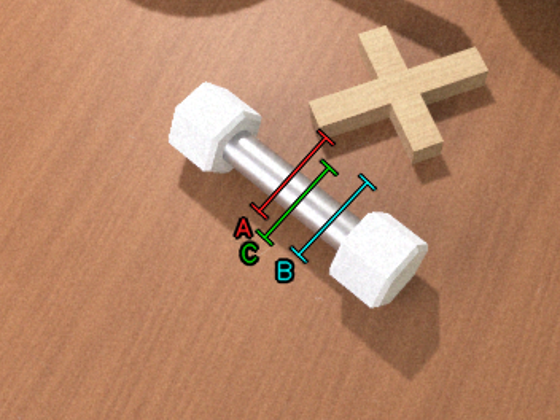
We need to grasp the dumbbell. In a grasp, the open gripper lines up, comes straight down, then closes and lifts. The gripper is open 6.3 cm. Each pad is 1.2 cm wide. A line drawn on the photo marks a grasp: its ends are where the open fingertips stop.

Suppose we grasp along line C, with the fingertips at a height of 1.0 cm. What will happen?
It's held firmly, and lifts cleanly.
